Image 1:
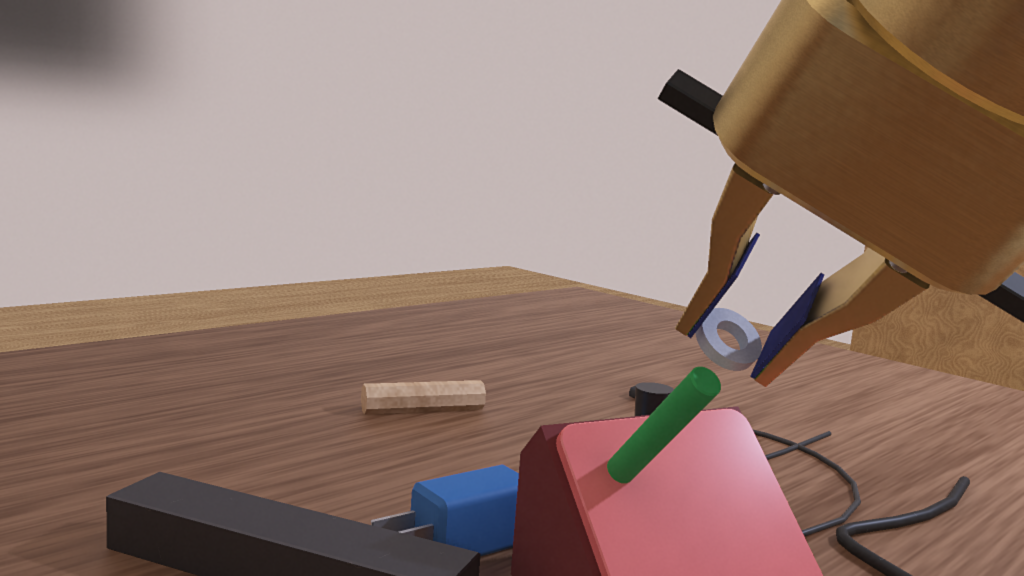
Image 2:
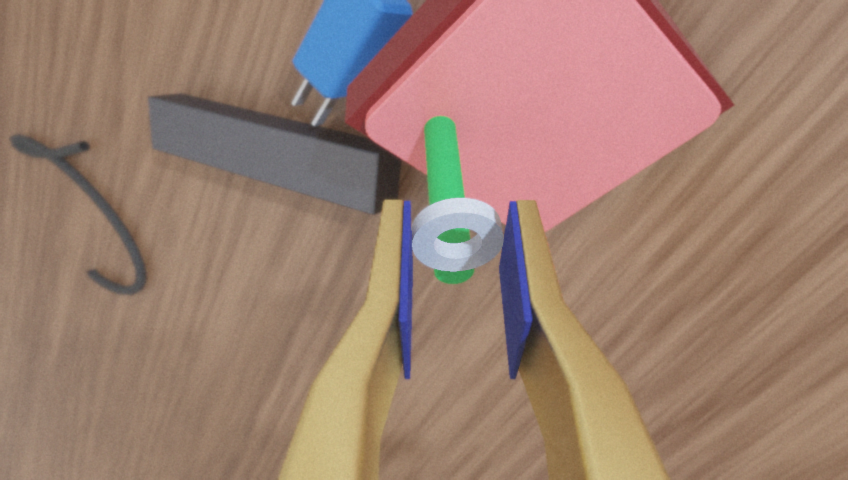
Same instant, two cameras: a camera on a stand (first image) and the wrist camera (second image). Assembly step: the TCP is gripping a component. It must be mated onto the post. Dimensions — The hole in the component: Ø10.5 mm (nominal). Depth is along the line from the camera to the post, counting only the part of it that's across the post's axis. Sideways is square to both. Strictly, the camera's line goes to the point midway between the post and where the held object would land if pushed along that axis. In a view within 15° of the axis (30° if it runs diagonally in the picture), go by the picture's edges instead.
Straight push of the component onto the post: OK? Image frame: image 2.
Not yet. Move the component 0.15 cm to the left and 1.72 cm away from the viewer. Then slide it straight on.
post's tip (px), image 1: [706, 379]
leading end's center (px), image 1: [724, 343]
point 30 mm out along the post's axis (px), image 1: [764, 319]
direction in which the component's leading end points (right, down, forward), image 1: [-0.36, 0.60, 0.71]
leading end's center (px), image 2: [456, 228]
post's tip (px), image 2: [454, 273]
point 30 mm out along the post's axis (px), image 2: [466, 387]
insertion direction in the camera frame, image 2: [-0.05, -0.77, 0.63]
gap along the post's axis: 0.01 cm
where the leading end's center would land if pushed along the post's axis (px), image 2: [456, 227]
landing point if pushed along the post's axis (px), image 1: [724, 343]
